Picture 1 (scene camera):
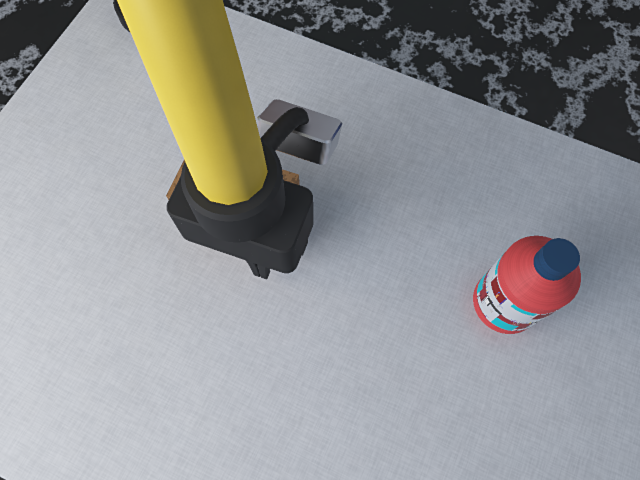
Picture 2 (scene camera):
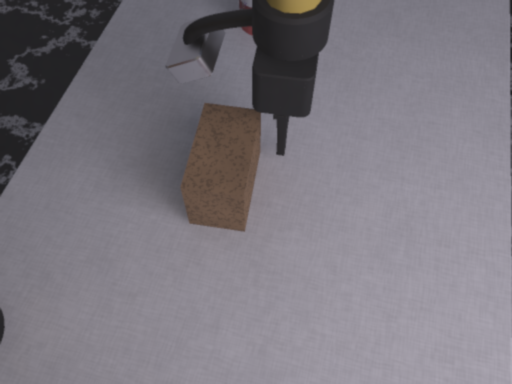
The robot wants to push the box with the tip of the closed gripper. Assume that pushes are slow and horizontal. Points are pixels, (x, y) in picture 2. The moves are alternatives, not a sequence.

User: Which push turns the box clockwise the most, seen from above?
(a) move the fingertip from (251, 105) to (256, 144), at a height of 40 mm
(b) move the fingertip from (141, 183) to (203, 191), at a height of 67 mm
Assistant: (a)

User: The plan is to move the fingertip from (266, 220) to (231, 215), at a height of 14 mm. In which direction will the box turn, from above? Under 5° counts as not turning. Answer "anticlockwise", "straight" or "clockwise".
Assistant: clockwise

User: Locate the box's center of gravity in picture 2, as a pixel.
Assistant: (224, 167)

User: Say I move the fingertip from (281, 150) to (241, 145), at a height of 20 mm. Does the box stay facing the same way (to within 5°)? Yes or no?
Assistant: No

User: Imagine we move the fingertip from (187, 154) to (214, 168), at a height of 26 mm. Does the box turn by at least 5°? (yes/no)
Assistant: no

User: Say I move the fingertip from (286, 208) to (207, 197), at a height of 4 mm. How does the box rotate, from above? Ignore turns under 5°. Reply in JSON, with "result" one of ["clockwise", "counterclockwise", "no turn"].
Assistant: {"result": "clockwise"}

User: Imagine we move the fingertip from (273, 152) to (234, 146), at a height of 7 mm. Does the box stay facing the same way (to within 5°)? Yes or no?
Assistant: No

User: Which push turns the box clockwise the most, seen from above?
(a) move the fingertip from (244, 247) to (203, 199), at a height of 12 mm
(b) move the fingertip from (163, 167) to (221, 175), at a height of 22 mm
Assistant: (a)
